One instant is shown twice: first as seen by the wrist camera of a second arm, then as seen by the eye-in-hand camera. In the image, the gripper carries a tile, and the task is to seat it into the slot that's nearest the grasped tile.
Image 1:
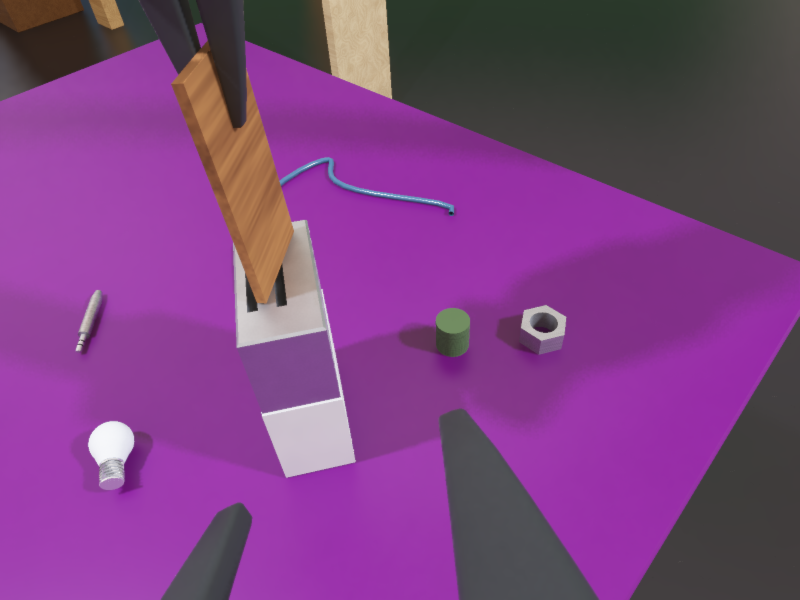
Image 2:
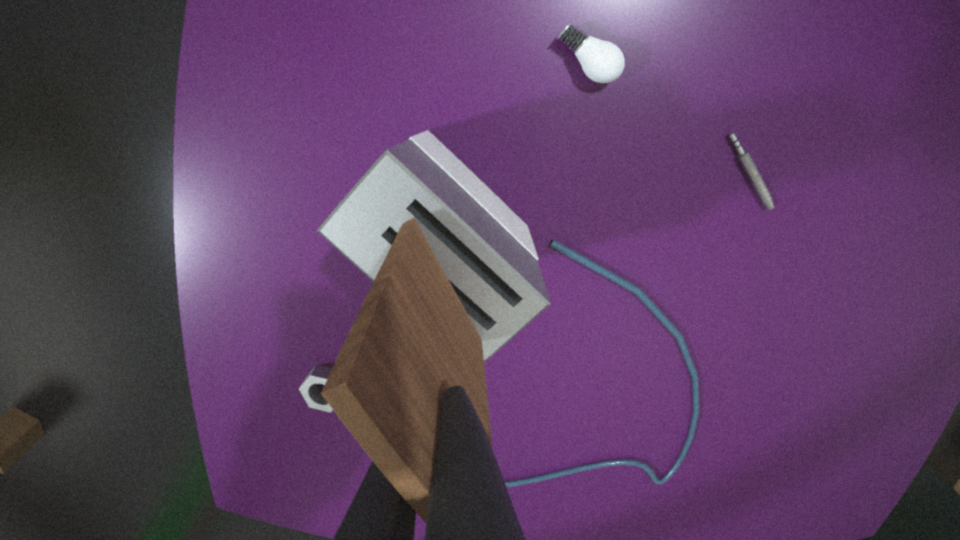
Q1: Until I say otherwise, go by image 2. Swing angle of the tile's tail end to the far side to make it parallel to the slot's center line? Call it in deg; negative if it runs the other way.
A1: 2

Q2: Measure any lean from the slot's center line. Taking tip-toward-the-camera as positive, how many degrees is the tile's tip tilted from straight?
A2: -2 degrees
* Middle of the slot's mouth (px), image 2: [440, 280]

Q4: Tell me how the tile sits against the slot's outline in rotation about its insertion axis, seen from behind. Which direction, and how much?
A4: Clockwise, 19 degrees

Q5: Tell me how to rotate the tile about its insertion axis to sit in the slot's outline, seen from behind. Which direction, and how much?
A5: Counterclockwise, 19 degrees
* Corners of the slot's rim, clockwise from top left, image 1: [269, 235], [278, 234], [287, 305], [276, 307]
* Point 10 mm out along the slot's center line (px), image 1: [273, 251]
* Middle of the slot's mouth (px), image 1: [277, 268]
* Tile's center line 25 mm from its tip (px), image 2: [441, 314]
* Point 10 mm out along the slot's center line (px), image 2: [437, 291]
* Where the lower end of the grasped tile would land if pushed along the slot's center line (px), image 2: [443, 283]
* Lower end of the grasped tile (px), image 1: [276, 265]

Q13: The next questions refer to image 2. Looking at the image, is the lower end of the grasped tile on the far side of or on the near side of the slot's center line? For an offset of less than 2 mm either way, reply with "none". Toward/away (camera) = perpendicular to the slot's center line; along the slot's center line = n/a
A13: none

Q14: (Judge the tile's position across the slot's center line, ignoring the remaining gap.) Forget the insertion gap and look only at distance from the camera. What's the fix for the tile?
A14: Move it toward the camera.
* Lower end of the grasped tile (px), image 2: [443, 283]
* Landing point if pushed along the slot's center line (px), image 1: [277, 266]
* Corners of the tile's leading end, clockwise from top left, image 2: [402, 223], [414, 217], [481, 339], [471, 344]
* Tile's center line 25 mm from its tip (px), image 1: [261, 220]
